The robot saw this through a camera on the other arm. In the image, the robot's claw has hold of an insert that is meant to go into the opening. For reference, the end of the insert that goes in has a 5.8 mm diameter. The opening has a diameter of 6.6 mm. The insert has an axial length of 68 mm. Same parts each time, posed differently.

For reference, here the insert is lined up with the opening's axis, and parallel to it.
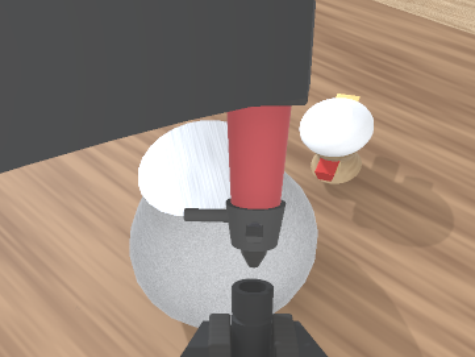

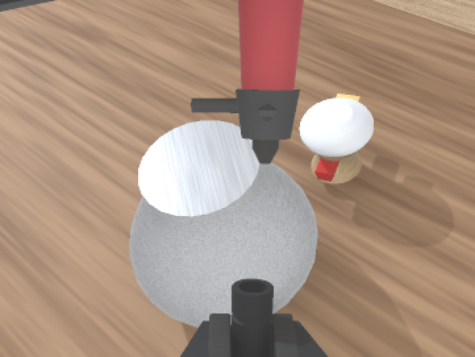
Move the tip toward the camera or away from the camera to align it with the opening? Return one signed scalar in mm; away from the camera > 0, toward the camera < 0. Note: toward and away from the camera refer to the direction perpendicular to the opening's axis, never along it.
-2
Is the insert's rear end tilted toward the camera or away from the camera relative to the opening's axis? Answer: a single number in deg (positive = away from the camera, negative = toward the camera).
2
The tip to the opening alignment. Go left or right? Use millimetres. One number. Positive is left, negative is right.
2

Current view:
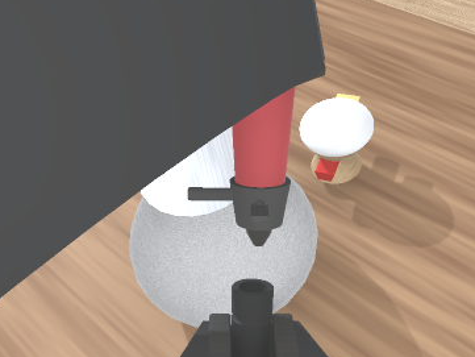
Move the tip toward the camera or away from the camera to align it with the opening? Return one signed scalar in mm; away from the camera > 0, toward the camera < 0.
-1
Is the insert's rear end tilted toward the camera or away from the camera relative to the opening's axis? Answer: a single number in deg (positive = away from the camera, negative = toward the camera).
-3
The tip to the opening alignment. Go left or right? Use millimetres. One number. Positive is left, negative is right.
1

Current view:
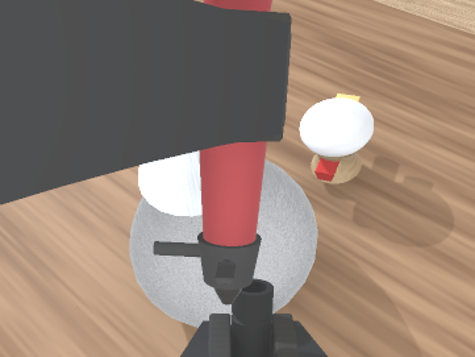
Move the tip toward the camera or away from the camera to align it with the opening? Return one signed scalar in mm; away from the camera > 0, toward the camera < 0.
9
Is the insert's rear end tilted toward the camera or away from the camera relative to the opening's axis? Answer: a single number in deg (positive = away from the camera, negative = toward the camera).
0
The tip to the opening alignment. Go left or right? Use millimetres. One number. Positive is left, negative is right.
-6

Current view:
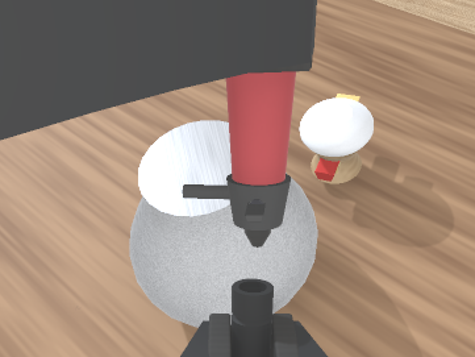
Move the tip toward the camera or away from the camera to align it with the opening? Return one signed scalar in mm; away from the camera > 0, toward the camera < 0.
4
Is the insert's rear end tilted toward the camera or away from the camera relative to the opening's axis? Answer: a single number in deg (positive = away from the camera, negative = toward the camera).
-3
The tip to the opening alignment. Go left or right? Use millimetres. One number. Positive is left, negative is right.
1

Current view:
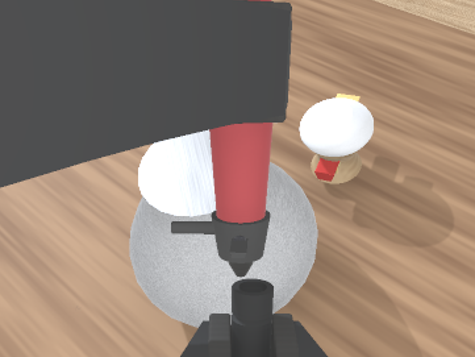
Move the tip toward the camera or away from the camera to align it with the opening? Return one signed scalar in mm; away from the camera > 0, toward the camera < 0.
-2
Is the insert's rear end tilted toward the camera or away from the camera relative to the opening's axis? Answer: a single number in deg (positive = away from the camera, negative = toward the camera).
-3
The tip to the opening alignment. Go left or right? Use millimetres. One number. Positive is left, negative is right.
-3

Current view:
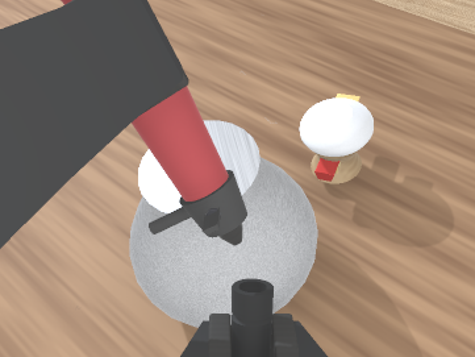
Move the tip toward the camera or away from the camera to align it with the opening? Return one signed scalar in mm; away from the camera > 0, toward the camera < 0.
-1
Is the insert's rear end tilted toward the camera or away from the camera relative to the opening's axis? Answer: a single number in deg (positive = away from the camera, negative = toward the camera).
-9
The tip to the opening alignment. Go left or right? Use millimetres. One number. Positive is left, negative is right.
-4
